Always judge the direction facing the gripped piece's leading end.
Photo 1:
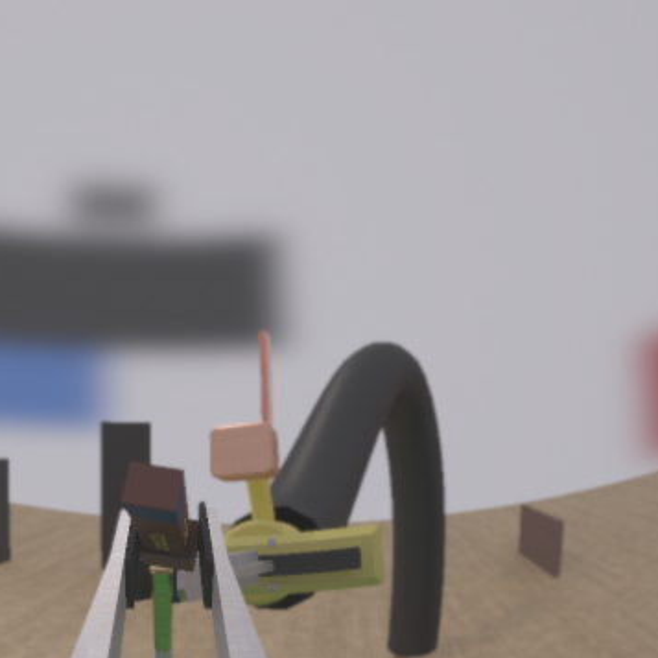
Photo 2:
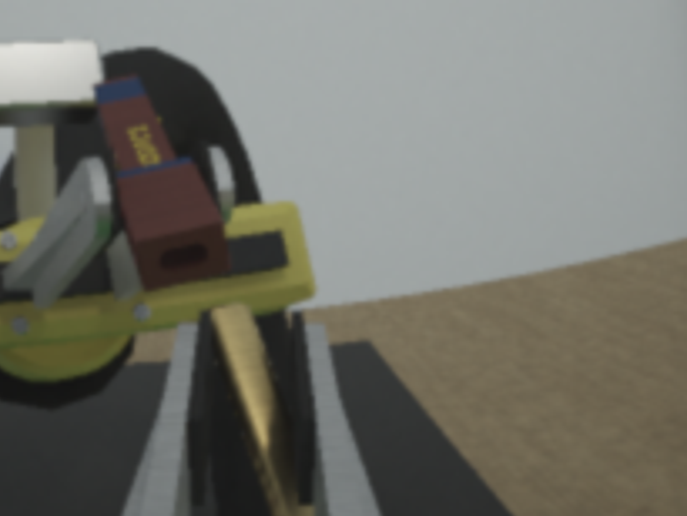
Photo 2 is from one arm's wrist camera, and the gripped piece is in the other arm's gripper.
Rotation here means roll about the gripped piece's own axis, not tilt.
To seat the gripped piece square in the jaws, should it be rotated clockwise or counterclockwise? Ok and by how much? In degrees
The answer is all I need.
11° clockwise

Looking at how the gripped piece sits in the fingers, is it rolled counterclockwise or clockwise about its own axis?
counterclockwise
